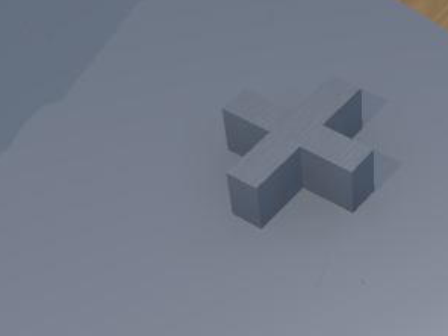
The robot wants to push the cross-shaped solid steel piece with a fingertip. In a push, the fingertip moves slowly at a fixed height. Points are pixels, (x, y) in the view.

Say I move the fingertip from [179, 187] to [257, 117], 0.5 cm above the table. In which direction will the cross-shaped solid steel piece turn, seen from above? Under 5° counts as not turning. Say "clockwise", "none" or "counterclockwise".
clockwise
